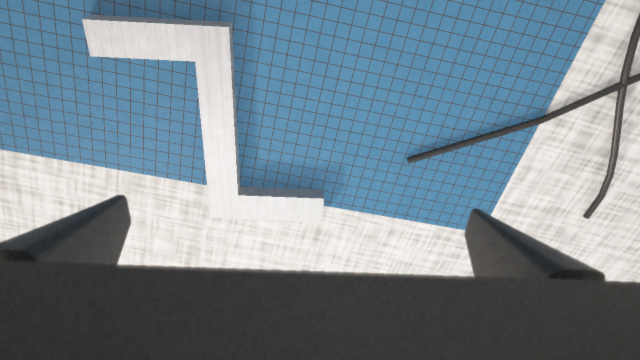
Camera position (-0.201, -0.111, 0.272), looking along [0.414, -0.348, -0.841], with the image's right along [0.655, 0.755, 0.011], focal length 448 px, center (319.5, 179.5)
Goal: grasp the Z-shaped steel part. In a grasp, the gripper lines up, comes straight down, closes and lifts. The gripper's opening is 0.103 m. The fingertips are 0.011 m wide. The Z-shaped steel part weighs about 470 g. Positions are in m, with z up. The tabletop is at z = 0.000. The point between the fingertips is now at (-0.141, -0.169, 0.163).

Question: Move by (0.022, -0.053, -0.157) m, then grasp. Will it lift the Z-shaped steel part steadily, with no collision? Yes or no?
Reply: Yes

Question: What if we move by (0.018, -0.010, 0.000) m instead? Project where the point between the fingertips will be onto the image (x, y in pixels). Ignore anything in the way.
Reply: (314, 265)

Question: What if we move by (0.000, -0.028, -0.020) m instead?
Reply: (245, 222)

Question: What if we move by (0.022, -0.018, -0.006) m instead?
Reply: (305, 270)

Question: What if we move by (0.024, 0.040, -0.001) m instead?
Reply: (456, 190)

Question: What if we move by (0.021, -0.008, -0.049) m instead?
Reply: (322, 184)

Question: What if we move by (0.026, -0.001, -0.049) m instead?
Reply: (344, 183)

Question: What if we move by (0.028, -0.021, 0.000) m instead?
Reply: (310, 296)

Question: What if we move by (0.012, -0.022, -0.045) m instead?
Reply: (284, 196)
